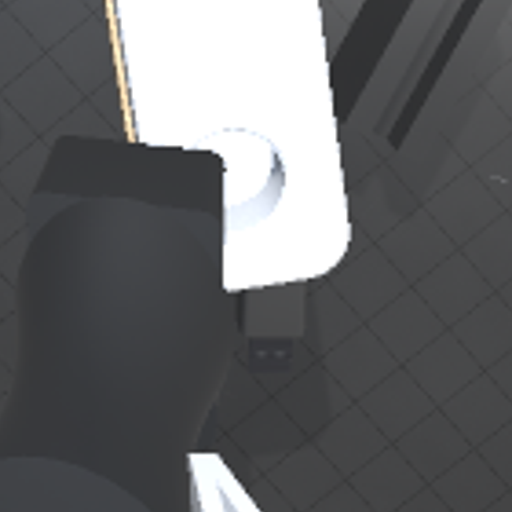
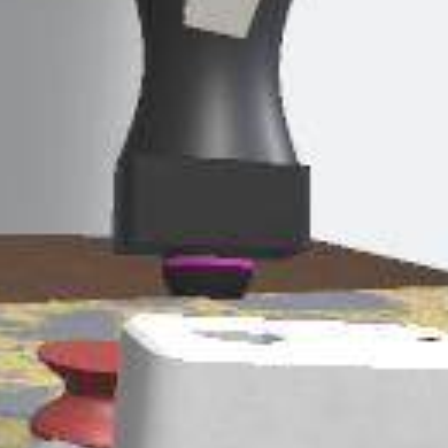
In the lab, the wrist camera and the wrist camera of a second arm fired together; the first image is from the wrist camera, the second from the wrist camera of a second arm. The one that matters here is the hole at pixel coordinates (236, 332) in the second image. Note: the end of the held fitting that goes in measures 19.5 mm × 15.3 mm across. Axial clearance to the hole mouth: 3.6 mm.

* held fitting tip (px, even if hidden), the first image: (143, 216)
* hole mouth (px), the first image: (233, 184)
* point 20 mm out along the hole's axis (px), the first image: (259, 247)
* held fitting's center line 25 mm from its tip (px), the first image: (123, 310)
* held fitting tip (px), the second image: (207, 297)
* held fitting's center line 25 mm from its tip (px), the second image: (209, 181)
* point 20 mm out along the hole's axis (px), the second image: (247, 234)
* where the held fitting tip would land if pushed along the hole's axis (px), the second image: (205, 314)
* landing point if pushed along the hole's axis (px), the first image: (141, 205)
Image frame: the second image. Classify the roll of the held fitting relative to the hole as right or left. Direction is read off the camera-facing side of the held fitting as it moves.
left
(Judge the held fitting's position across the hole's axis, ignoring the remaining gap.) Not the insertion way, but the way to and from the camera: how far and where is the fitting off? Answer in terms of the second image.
16 mm too far from the camera
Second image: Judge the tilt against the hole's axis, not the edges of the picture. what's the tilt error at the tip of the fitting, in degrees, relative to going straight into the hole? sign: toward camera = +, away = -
+13°
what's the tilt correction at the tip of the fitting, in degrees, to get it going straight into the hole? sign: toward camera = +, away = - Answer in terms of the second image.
-13°
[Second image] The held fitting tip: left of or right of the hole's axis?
left
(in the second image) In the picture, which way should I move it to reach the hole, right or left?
right
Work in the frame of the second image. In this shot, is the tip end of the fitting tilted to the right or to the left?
It's tilted to the right.
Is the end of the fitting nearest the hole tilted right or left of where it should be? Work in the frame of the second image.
right
